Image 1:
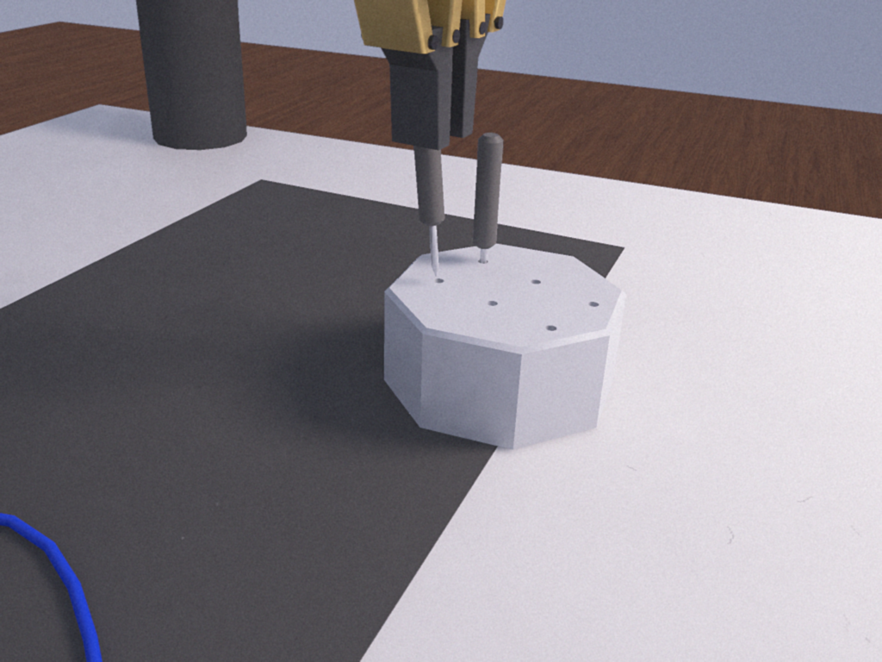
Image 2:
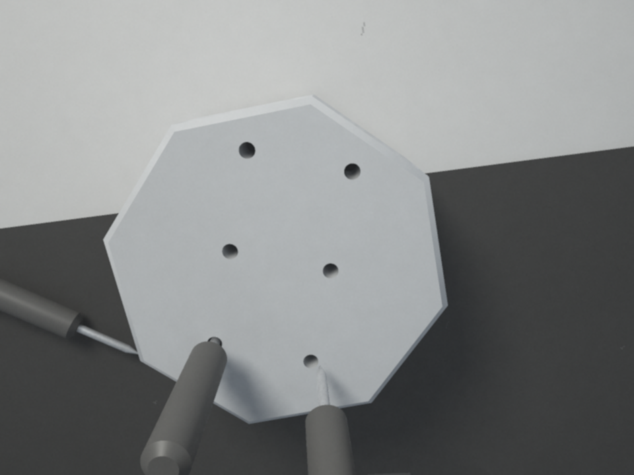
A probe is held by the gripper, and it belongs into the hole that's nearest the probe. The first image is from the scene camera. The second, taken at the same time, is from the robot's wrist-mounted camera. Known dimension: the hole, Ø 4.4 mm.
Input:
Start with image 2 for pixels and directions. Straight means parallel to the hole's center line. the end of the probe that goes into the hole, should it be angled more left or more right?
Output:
right

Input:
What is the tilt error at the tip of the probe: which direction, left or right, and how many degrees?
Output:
Left, 3°

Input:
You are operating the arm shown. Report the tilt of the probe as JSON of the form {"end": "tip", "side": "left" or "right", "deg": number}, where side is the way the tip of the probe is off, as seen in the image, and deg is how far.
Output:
{"end": "tip", "side": "left", "deg": 3}

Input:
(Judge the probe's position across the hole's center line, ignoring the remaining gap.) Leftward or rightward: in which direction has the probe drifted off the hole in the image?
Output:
Rightward

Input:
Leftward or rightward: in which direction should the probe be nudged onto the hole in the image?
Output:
Leftward

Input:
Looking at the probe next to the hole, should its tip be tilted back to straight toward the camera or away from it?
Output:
Its tip should be tilted back away from the camera.

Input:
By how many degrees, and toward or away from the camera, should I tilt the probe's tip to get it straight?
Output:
4 degrees, away from the camera.

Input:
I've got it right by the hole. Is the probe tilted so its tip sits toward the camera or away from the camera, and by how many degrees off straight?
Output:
Tip toward the camera, 4°
